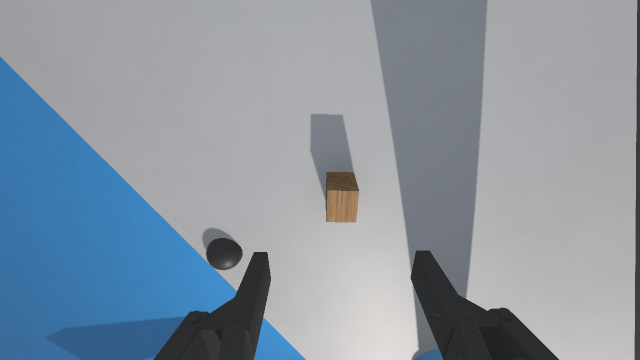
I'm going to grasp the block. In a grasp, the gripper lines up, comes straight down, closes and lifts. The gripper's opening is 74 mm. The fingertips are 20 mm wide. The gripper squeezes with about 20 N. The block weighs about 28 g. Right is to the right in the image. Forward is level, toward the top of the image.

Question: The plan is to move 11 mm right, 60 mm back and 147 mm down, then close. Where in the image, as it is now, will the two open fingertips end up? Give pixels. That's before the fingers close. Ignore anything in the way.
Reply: (306, 207) and (372, 206)

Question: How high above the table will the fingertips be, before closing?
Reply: 11 mm

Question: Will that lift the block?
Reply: Yes

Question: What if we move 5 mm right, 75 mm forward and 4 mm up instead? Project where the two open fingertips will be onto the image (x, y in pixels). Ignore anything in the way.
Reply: (263, 124) and (464, 122)

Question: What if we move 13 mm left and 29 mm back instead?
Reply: (250, 304) and (381, 303)

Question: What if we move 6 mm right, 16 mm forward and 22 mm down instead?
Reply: (283, 216) and (415, 214)

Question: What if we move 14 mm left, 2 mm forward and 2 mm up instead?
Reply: (241, 266) and (388, 265)

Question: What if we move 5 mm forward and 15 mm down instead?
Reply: (273, 239) and (405, 238)

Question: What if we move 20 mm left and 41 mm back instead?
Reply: (242, 317) and (368, 316)

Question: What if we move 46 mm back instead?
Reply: (276, 322) and (400, 321)
